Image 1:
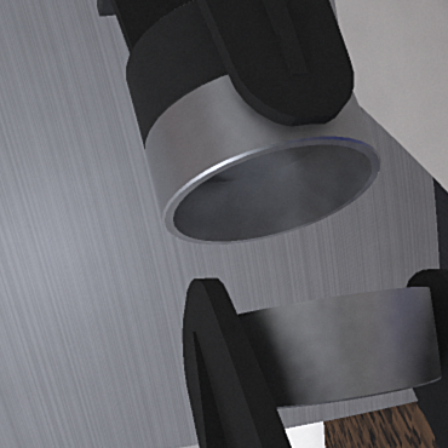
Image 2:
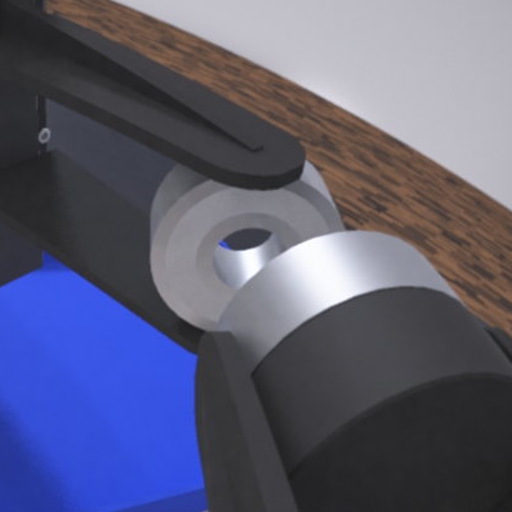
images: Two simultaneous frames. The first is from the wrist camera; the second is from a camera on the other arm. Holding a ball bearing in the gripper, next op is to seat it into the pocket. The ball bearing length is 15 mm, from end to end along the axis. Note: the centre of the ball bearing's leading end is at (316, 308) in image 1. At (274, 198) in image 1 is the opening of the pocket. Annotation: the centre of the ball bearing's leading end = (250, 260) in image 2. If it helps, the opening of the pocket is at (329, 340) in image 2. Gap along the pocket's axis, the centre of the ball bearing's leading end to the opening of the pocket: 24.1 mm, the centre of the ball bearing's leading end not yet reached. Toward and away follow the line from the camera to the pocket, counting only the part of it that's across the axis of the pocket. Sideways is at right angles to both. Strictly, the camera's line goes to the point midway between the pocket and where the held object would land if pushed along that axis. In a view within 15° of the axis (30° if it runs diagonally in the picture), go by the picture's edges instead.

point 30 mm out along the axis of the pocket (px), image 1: (315, 350)
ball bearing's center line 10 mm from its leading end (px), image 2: (244, 233)
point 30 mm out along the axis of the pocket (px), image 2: (275, 249)
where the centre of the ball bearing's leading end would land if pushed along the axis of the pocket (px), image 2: (291, 336)
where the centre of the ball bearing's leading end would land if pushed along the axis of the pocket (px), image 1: (279, 181)

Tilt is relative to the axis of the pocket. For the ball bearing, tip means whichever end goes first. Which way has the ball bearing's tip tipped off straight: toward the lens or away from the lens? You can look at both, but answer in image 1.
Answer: Toward the lens, by 8.1°.

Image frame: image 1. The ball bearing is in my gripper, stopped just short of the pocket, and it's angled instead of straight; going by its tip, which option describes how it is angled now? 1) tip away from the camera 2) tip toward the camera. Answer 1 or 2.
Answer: 2

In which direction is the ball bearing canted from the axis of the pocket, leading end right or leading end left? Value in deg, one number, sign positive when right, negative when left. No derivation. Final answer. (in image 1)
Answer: 6.5

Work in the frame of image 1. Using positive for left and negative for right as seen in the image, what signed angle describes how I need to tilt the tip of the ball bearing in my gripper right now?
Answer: 6.5°

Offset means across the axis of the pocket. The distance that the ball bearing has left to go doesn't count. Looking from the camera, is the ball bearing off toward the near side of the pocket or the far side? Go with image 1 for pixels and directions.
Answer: Near side

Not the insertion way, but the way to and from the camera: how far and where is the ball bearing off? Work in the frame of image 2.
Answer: 5.4 mm too close to the camera
